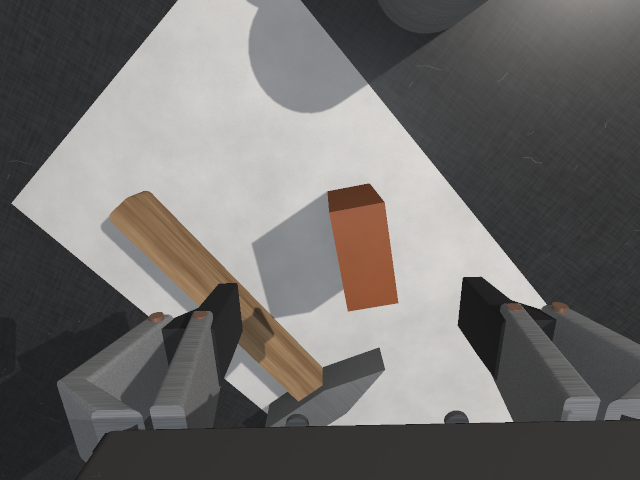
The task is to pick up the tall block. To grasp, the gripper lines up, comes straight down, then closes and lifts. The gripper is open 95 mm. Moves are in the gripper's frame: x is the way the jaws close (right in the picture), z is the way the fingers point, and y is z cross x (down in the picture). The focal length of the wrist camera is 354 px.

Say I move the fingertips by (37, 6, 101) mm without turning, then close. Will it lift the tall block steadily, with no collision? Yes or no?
Yes

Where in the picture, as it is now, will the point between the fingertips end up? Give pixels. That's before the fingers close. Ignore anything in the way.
(391, 240)

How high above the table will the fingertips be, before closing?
37 mm

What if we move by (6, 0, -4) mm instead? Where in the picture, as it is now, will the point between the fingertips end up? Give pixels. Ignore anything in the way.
(363, 310)

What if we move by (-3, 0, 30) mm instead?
(338, 276)

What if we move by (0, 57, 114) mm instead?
(339, 298)

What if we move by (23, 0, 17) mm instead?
(395, 286)

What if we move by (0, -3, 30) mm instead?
(345, 271)

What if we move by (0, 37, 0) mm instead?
(350, 376)

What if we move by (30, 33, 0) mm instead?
(414, 367)

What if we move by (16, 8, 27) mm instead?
(378, 292)
